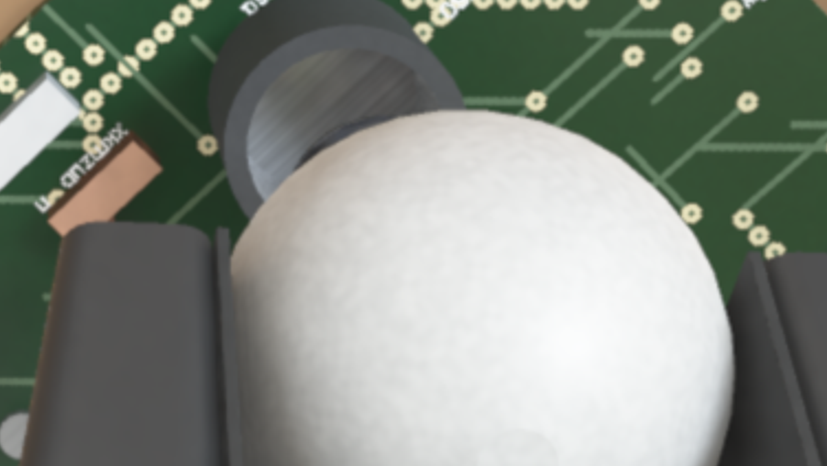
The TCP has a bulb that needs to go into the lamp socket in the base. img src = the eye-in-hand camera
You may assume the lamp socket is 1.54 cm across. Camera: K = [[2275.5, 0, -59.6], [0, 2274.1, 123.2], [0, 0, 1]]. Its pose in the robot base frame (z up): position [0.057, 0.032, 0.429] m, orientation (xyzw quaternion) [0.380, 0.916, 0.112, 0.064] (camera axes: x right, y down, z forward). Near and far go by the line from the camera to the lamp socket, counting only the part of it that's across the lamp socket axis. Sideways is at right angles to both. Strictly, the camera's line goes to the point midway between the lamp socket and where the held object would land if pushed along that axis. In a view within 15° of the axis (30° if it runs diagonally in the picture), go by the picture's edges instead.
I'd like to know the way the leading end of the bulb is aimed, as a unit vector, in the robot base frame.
[0.00, 0.00, -1.00]

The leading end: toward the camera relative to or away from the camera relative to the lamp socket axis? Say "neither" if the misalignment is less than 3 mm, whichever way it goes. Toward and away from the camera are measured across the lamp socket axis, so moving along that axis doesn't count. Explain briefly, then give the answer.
Leading end at (379, 206), lamp socket at (346, 145)
Gap along the axis ≈ 16.6 mm
Pushed straight in, it lands at (345, 144)
Its miss has a component of 1.2 px toward the camera
Scale that way ≈ 12.41 px/mm
Offset = 1.2 / 12.41 = 0.1 mm
Answer: neither

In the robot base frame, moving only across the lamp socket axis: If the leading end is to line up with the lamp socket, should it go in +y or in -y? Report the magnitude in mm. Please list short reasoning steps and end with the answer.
Move right ≈ 0.0 mm, along [-0.96, 0.27, 0.00]
Move away from the camera ≈ 0.1 mm, along [0.27, 0.96, 0.00]
y: 0.0 × 0.27 + 0.1 × 0.96 = 0.1 mm
Answer: +y, 0.1 mm

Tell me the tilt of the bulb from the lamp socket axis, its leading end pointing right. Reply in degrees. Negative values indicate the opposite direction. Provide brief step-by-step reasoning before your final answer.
Leading end at (379, 206)
30 mm back along its center line: (460, 357)
If it were straight, that would be at (460, 357)
The difference has a component of 0.3 px left
At about 17.63 px/mm, that's 0.3 / 17.63 = 0.0 mm
Its rear end leans asin(0.0 / 30) = 0° that way
Answer: 0

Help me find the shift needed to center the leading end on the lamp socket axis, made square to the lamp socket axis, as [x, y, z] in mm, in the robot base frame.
[0.0, 0.1, 0.0]

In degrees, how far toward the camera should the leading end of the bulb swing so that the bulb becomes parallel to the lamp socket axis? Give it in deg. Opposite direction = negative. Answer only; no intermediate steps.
0
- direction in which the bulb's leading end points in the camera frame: [0.03, -0.25, 0.97]
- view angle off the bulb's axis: 19°
